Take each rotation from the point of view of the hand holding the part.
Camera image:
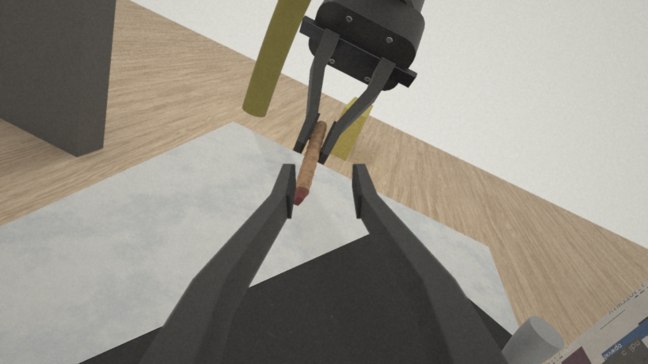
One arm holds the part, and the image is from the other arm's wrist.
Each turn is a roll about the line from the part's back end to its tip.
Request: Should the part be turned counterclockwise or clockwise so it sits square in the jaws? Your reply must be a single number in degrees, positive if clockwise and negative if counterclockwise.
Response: 10
